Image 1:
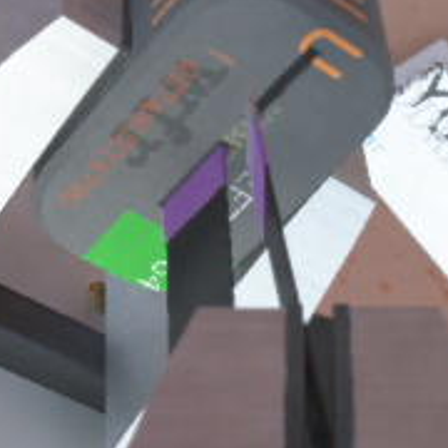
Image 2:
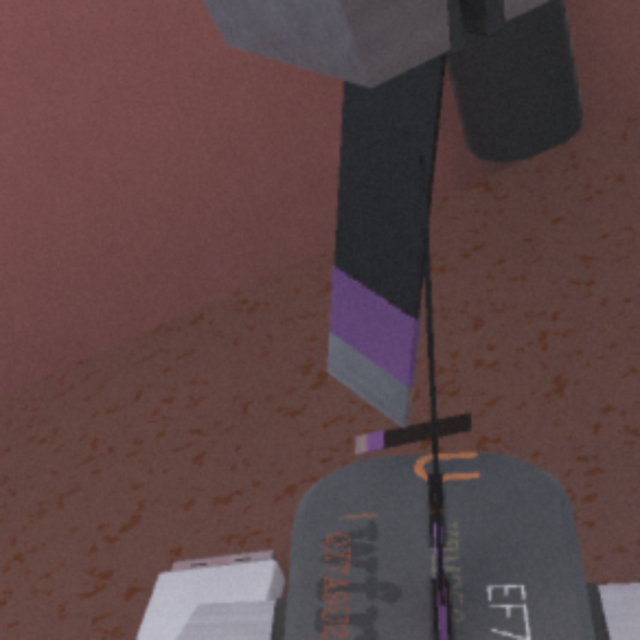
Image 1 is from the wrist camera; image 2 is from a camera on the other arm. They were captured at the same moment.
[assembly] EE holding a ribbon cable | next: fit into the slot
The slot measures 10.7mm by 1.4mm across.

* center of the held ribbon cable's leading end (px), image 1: (249, 128)
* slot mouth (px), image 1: (281, 86)
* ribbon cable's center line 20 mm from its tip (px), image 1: (286, 289)
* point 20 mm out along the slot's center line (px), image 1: (297, 217)
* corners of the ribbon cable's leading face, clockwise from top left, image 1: (244, 88), (251, 87), (253, 166), (247, 167)
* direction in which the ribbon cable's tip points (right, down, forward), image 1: [-0.17, -0.75, 0.64]
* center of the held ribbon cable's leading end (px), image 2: (367, 398)
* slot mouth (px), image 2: (436, 506)
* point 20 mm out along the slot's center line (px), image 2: (427, 308)
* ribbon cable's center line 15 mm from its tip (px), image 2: (380, 232)
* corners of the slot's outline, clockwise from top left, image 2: (427, 471), (442, 470), (446, 545), (430, 545)
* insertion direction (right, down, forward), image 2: [0.05, 0.74, 0.67]
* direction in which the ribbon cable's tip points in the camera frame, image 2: [-0.08, 0.74, 0.67]
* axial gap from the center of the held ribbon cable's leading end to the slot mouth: 11.5 mm
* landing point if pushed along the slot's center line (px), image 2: (376, 506)
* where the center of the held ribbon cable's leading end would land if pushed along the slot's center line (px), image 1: (242, 56)
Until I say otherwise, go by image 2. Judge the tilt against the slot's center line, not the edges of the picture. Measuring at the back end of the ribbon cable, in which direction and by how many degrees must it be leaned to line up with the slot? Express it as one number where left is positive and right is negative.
+8°
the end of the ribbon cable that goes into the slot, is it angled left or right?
left
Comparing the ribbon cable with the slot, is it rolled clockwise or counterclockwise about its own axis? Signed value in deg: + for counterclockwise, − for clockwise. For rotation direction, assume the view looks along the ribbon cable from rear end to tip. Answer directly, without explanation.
+40
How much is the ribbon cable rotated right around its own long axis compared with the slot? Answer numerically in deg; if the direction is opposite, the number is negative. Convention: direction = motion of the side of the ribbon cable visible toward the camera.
+40
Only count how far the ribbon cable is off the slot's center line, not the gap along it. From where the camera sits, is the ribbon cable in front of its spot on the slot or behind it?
behind
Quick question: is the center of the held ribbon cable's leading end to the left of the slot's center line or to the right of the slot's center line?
left
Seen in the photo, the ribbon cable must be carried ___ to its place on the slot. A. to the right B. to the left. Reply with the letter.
A
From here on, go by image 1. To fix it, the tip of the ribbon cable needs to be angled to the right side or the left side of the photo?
It needs to be angled to the right side.
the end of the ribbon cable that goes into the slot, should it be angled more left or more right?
right
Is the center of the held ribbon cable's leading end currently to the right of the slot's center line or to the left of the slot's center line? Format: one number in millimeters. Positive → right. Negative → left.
-3.5
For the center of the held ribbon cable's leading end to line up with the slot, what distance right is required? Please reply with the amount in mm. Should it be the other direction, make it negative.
+3.5
